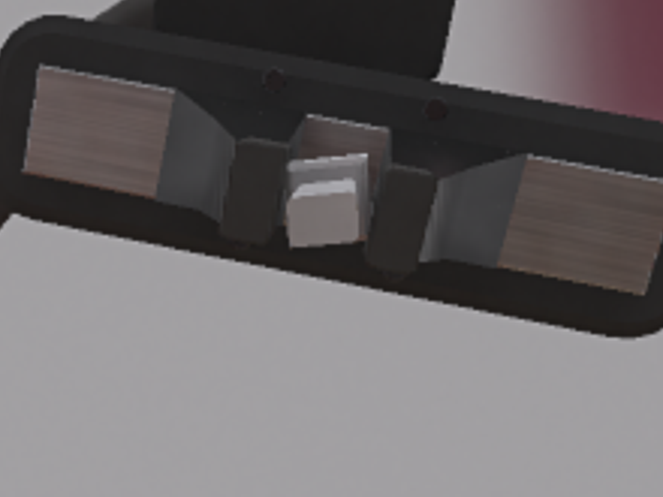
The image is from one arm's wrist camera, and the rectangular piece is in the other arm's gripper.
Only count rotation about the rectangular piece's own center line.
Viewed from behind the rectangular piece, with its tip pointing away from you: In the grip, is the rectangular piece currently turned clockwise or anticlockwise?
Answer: clockwise

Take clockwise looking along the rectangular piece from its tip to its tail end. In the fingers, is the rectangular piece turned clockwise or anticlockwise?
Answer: anticlockwise

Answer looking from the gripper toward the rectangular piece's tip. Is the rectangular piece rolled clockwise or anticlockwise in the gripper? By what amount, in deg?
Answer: 16° clockwise

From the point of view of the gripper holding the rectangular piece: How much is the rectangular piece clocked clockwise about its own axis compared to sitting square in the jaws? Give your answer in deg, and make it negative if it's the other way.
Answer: 16
